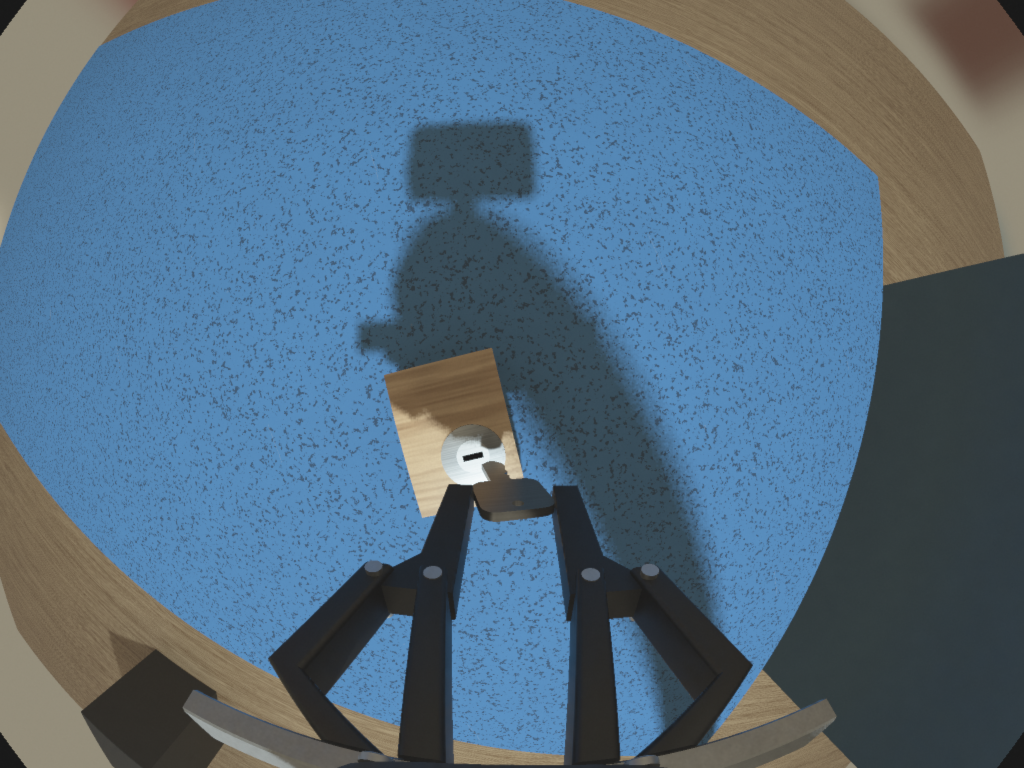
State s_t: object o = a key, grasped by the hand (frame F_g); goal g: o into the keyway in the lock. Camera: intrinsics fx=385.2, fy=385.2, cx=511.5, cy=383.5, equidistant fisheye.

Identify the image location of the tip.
[490, 463]
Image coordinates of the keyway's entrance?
[473, 456]
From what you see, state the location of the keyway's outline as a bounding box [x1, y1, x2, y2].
[462, 451, 483, 462]
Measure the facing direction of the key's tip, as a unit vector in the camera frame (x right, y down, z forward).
[-0.26, -0.16, 0.95]
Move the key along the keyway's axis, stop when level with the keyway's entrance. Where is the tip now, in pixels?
[490, 458]
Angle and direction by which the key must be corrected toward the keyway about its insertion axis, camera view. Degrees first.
13.8° counterclockwise
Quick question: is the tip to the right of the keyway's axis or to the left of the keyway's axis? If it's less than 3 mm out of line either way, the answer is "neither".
Right
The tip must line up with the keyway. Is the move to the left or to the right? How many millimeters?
Left, 8.1 mm
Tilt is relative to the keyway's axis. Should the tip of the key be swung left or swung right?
It should be swung right.
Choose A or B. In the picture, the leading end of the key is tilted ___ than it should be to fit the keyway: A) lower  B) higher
B
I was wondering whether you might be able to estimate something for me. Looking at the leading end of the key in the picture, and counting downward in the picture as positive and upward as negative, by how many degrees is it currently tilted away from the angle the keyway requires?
-8.5°
